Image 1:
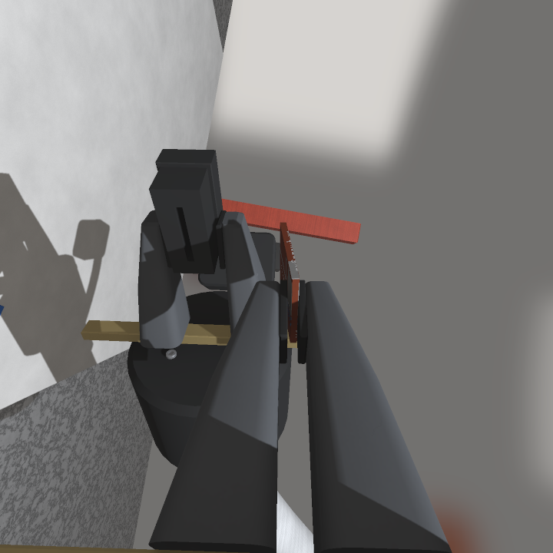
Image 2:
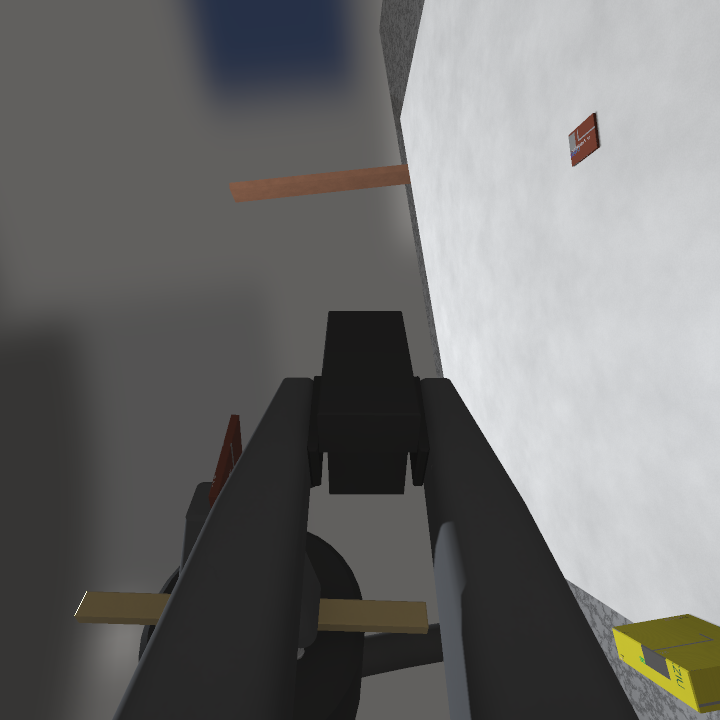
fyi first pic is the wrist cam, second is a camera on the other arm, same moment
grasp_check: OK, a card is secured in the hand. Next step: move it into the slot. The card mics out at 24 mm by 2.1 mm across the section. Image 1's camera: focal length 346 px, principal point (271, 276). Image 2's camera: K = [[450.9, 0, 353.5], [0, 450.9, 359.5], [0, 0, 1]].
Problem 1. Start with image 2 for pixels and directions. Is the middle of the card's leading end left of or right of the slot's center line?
Left

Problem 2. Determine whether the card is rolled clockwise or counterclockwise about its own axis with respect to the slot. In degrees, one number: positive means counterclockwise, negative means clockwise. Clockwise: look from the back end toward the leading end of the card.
1

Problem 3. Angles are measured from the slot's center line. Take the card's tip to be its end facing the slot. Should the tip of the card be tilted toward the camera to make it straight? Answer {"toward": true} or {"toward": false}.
{"toward": false}

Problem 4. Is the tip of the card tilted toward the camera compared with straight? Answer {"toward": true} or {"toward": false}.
{"toward": true}

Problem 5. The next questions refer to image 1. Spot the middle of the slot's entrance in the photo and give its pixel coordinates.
(185, 236)

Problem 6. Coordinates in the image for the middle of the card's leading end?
(282, 252)

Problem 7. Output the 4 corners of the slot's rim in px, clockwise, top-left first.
(174, 207), (182, 207), (194, 261), (187, 261)

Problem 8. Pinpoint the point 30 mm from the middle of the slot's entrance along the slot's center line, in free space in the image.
(162, 302)

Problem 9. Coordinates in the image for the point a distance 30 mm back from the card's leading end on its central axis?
(293, 308)

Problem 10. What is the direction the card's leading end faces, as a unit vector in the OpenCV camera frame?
[-0.08, -0.58, 0.81]

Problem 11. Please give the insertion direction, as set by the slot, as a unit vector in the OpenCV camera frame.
[0.05, -0.72, 0.69]

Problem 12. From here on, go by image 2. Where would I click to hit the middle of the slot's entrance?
(365, 433)

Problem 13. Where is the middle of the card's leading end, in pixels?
(224, 452)

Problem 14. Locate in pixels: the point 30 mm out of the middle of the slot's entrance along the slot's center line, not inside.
(363, 510)

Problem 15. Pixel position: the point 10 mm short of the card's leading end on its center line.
(227, 473)

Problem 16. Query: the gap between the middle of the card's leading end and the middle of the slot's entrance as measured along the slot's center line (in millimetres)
2.8 mm

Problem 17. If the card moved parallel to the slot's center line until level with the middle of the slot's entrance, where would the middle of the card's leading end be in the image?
(223, 444)

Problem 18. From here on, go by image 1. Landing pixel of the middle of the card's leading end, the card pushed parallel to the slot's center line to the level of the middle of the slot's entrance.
(282, 247)

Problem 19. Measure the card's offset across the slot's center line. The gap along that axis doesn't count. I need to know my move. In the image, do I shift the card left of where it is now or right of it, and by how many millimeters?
Left of it, 34.7 mm

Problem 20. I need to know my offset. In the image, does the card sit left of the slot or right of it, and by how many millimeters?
Right of it, 34.7 mm
